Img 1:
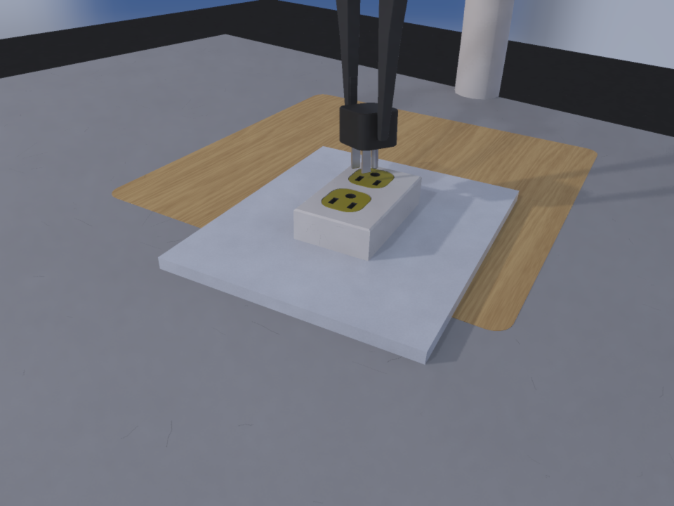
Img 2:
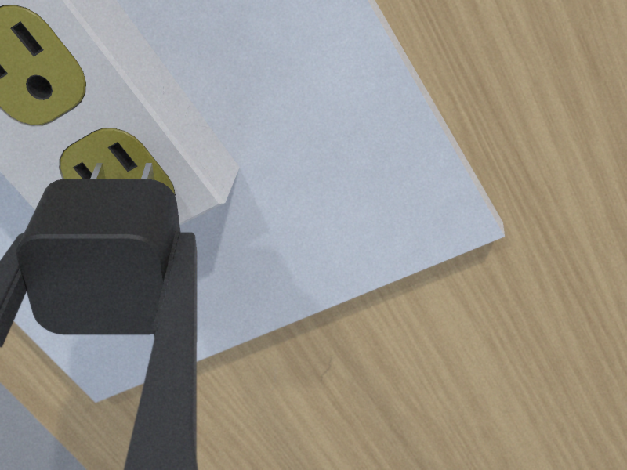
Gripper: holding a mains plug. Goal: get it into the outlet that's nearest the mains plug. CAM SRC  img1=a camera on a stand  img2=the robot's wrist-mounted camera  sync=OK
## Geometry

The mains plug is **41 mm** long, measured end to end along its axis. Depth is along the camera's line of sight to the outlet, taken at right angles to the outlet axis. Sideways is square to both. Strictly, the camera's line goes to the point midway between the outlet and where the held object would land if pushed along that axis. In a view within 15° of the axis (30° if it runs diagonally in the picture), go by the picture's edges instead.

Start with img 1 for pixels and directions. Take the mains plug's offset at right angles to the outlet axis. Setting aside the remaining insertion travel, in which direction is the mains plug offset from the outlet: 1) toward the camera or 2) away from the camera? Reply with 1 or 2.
2

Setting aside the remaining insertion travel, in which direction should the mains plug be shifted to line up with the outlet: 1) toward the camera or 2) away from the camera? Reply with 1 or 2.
1

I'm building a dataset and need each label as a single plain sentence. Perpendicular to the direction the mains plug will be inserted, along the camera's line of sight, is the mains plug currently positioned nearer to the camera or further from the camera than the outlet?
It is positioned further from the camera.

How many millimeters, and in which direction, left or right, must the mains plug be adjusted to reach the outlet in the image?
3.2 mm, right

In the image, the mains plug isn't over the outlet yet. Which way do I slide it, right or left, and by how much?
Right, 3.2 mm

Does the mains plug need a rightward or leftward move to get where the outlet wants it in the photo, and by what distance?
Rightward, 3.2 mm

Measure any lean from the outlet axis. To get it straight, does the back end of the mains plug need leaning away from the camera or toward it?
Toward the camera

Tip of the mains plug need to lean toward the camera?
No

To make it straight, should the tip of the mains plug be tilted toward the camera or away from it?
The tip should be tilted 7° away from the camera.

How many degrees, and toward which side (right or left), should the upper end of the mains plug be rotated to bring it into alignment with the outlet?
2° to the right

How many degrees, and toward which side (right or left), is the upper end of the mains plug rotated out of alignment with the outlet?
2° to the left

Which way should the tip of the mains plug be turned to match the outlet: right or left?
Left
